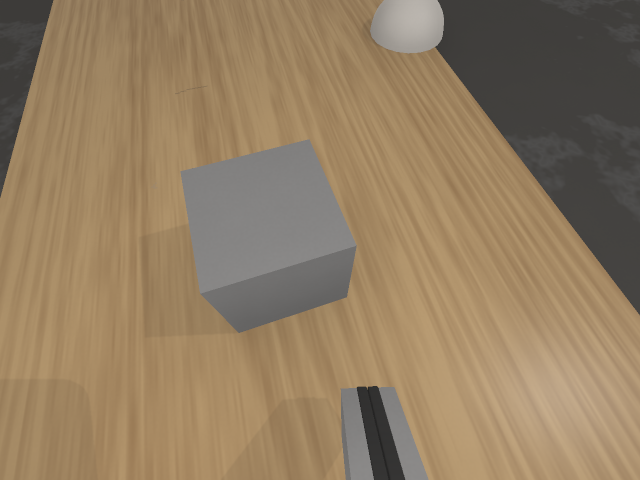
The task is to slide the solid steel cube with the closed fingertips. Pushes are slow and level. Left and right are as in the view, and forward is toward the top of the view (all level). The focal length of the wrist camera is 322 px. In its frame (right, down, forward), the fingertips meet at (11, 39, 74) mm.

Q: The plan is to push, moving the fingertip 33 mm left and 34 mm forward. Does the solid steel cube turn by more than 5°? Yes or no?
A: Yes
